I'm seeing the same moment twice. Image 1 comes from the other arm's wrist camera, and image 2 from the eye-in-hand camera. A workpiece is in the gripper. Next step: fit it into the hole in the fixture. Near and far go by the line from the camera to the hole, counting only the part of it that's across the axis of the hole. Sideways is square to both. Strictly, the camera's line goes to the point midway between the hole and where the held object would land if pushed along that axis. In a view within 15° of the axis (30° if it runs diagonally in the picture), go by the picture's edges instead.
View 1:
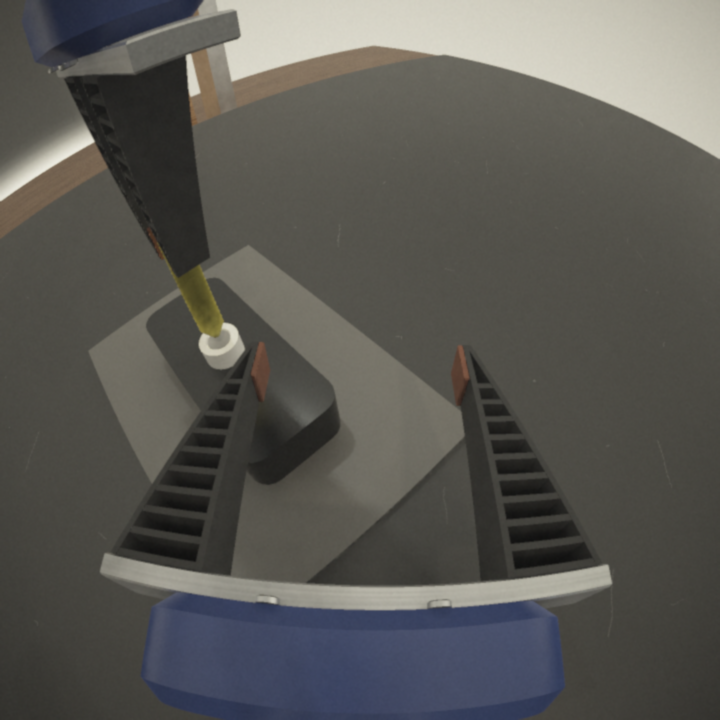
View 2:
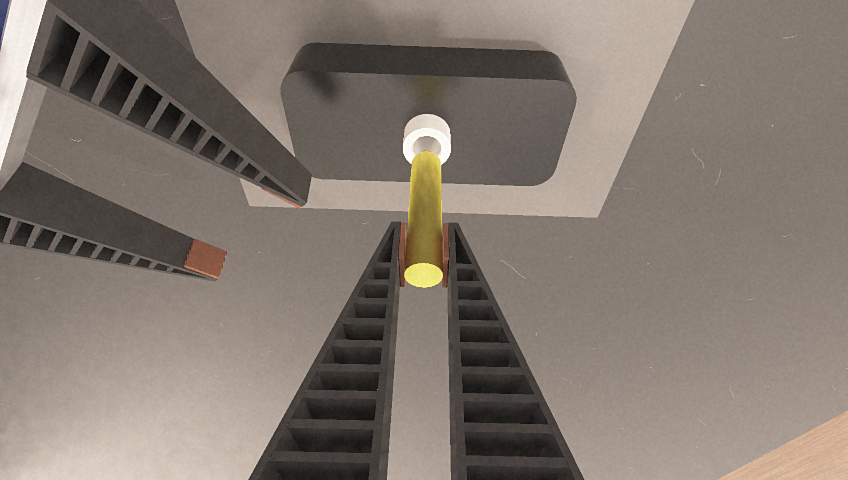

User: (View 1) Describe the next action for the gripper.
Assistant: It's lined up and straight, so guide it straight in.
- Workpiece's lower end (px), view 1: (216,334)
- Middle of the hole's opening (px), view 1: (218,338)
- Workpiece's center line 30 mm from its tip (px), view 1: (192,284)
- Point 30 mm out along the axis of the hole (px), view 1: (195,290)
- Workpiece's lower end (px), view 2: (426,153)
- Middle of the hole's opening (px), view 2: (426,149)
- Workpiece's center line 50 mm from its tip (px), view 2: (424,250)
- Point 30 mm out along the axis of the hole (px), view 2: (425,200)
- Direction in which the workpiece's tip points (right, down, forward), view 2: [0.02, -0.73, 0.69]
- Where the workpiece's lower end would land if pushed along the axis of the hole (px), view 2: (426,149)
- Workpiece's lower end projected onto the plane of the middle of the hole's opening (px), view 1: (218,338)
